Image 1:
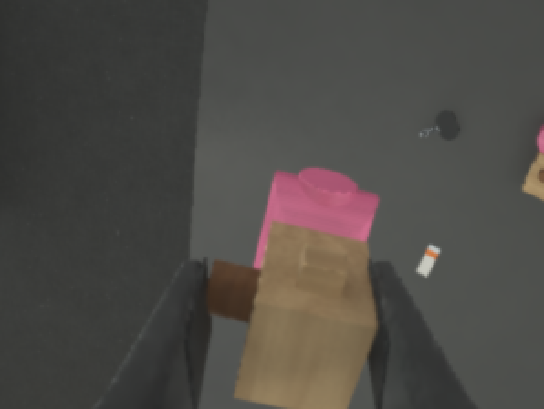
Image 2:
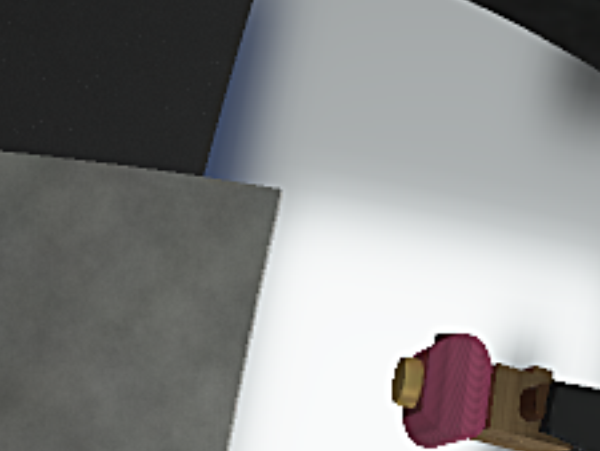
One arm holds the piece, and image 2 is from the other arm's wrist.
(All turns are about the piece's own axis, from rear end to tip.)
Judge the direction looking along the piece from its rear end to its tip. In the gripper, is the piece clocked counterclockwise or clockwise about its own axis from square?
clockwise
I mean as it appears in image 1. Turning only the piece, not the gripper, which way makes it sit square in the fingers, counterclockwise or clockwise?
counterclockwise
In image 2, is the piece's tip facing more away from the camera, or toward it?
toward
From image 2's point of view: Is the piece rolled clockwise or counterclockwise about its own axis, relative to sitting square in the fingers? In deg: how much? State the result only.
counterclockwise, 12°
